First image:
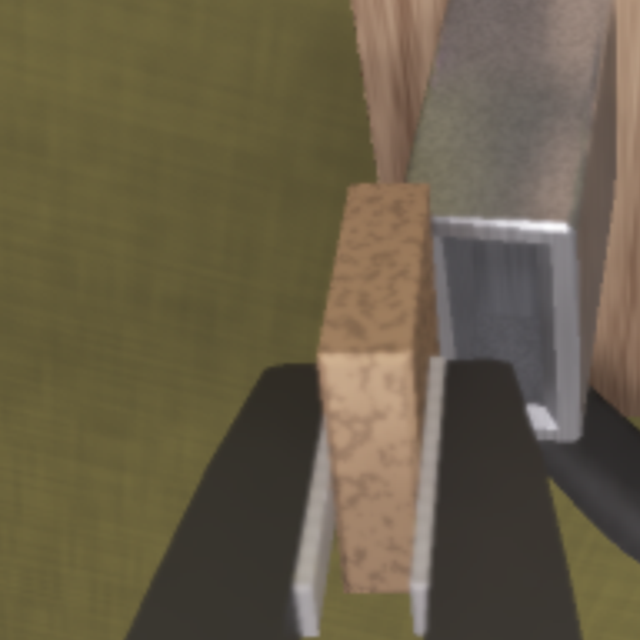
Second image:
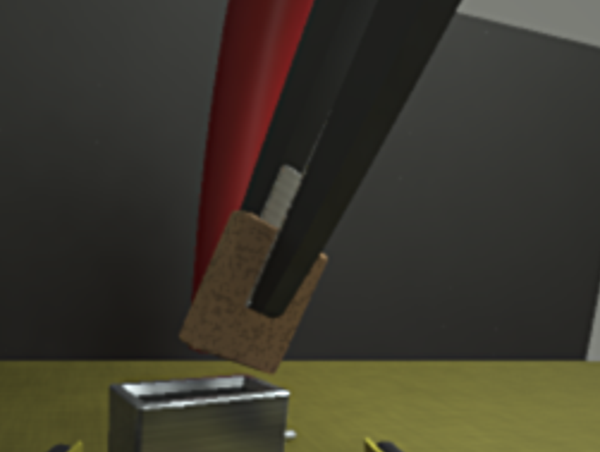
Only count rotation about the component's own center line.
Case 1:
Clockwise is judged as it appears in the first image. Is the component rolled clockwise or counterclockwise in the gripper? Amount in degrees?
0 deg
